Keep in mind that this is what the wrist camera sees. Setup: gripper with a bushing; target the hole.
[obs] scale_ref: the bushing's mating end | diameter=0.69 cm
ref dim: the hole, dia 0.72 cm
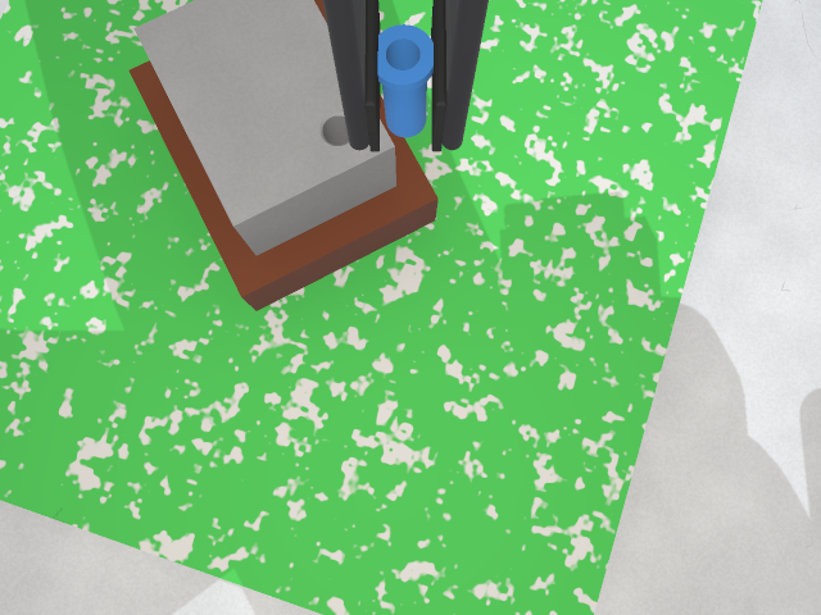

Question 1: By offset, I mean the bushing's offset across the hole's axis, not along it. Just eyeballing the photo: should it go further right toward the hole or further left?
It should go further left.
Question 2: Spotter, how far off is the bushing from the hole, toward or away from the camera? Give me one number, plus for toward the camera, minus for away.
+18.6 mm
